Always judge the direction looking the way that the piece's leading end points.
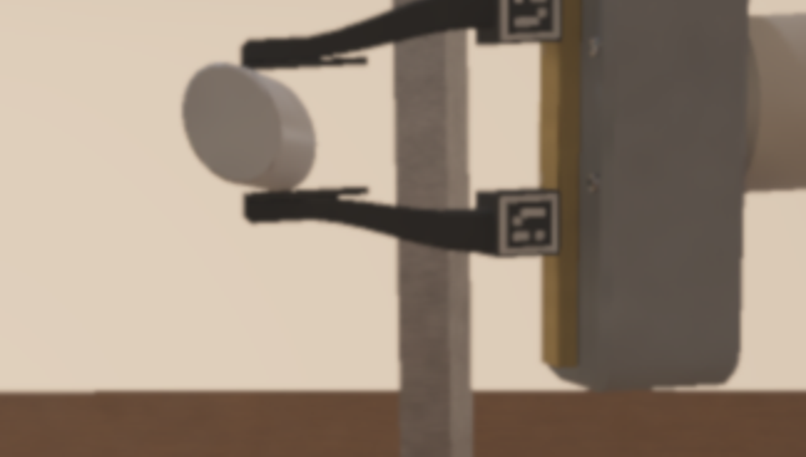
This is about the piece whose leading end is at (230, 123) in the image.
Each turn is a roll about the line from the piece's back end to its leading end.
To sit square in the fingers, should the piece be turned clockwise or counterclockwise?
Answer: counterclockwise
